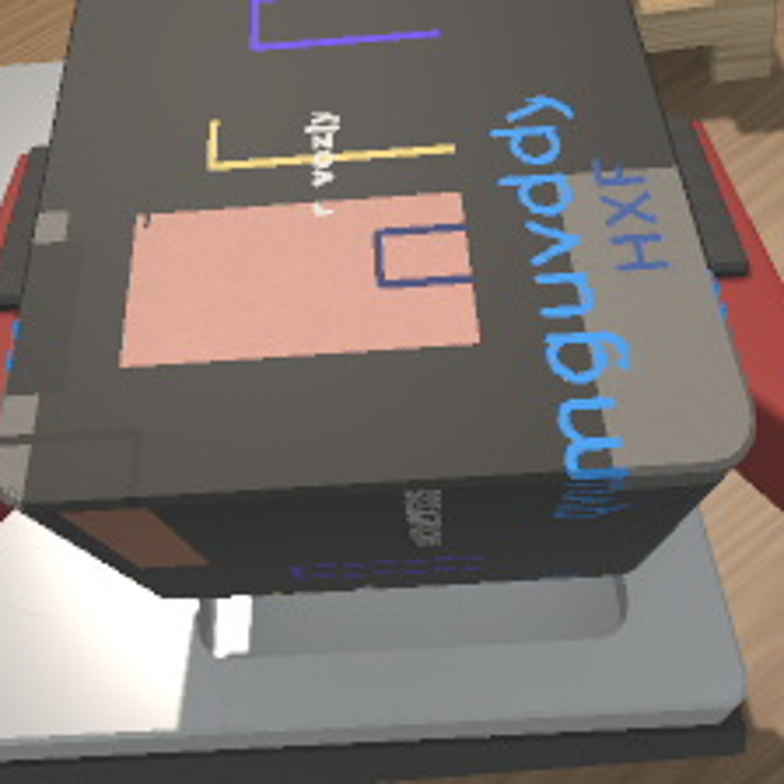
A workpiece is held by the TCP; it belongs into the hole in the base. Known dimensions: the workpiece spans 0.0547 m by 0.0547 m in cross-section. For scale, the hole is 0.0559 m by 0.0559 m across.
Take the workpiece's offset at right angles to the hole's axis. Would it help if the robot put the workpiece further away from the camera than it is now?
Yes
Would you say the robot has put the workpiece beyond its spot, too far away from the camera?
No
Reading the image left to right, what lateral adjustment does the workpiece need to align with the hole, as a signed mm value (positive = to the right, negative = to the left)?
+1 mm
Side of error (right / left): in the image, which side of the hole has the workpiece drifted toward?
Left
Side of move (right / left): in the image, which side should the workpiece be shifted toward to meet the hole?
Right
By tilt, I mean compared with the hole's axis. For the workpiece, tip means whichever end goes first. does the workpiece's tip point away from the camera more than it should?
yes
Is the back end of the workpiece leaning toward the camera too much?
Yes
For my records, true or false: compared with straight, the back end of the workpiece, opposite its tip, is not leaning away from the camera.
True
